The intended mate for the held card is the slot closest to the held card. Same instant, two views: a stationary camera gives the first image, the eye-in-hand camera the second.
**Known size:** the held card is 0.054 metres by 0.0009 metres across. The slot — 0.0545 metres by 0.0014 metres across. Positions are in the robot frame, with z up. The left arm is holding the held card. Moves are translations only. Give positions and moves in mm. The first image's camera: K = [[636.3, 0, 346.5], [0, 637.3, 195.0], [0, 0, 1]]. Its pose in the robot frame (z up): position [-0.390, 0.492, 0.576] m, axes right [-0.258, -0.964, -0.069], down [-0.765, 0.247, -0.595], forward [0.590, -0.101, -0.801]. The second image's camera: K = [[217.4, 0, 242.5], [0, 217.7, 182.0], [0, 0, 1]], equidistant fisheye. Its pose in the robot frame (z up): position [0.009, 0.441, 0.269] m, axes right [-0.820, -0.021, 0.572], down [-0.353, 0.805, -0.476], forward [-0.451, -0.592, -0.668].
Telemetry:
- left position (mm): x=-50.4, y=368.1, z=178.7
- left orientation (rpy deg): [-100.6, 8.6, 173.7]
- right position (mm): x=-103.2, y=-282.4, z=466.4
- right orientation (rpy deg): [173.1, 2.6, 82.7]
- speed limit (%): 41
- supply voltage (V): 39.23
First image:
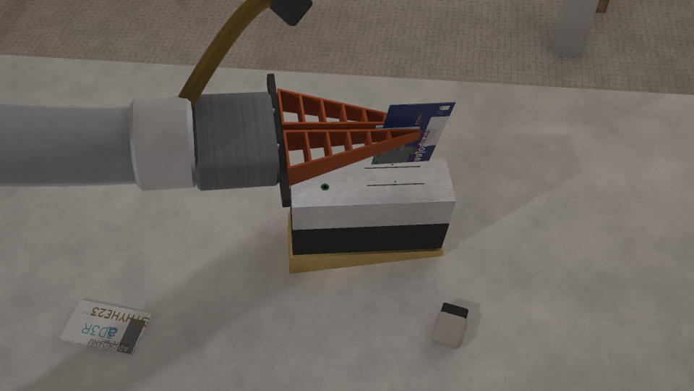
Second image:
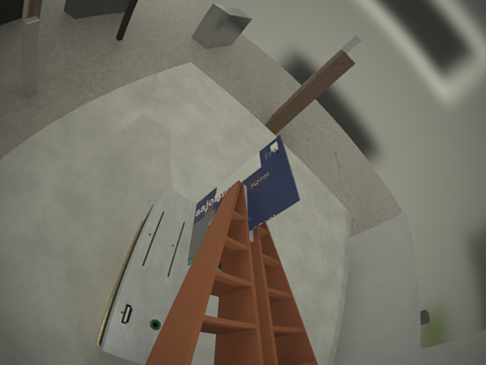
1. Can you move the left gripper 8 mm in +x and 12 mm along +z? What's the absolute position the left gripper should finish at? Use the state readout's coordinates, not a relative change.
x=-42.4, y=368.1, z=190.7
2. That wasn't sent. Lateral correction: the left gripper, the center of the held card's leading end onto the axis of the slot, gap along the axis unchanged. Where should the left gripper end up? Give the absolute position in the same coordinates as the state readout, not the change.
x=-50.5, y=368.3, z=178.7
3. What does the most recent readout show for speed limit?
41%
